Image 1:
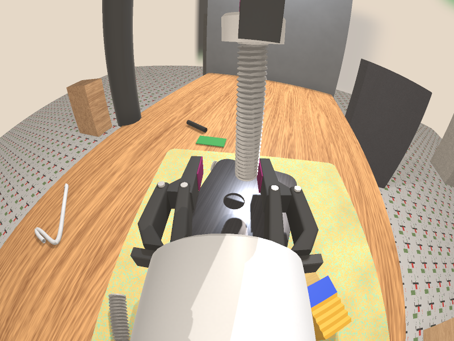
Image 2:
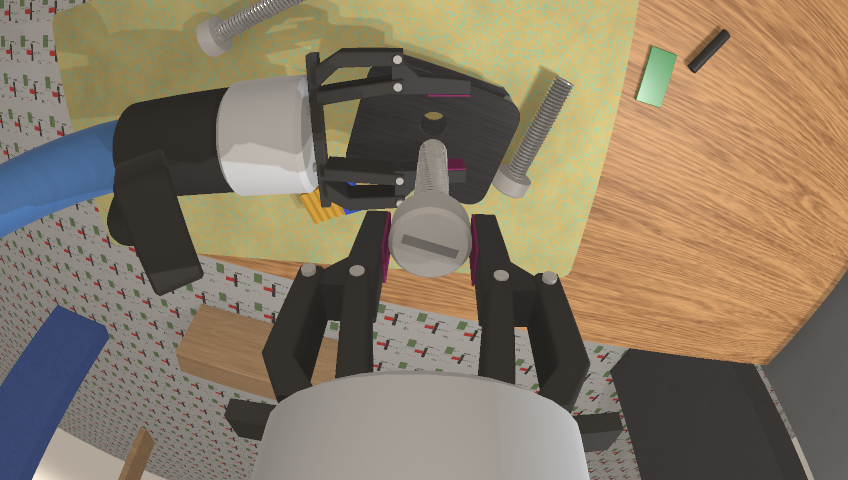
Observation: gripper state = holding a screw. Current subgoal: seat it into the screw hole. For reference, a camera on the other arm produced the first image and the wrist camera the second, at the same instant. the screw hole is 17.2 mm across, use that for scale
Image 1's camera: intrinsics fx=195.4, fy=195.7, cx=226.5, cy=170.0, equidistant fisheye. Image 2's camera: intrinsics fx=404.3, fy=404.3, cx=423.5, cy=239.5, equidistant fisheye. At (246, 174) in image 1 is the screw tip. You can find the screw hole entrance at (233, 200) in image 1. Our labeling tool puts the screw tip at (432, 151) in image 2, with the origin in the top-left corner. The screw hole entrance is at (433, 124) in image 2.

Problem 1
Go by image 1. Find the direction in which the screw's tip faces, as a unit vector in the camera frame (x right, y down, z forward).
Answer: [0.01, 0.76, 0.65]
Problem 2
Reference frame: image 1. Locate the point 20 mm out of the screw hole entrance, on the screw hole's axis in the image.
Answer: (235, 182)
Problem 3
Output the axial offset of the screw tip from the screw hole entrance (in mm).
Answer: 29 mm
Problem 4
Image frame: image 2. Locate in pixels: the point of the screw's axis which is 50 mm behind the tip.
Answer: (431, 188)
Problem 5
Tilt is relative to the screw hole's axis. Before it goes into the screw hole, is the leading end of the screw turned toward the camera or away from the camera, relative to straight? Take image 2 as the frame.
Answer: away
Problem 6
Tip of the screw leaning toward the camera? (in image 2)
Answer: No
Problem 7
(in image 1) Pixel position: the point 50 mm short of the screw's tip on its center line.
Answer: (250, 105)
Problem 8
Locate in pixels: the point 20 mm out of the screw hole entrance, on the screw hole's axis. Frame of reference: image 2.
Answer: (433, 135)
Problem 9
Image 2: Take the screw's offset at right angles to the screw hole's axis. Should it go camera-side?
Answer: Yes.
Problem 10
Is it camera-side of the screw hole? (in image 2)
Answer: No.
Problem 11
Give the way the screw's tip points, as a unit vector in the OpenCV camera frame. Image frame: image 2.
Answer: [0.03, -0.54, 0.84]
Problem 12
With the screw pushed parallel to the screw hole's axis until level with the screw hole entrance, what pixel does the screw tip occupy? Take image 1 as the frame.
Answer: (242, 201)
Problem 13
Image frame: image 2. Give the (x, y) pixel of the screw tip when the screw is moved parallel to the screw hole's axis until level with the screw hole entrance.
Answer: (433, 134)
